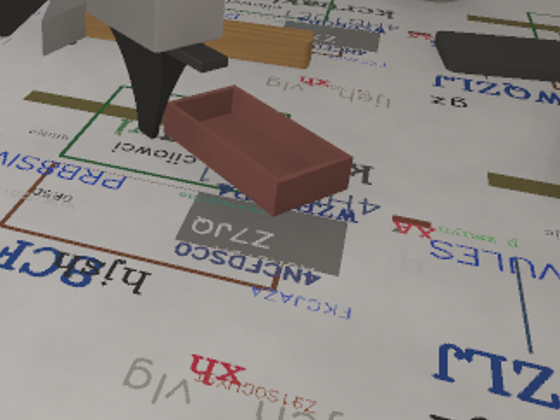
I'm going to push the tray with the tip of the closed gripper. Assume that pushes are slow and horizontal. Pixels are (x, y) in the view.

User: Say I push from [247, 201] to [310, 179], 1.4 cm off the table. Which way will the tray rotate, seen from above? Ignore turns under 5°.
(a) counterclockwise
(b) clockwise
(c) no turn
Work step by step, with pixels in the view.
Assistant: In the view, it goes mostly right.
The center of mass is at [251, 148]. Projected to the push's height, it's at [252, 138].
The push's line passes below the center of mass.
Pushing right, below the center of mass, turns it counterclockwise.
Answer: a
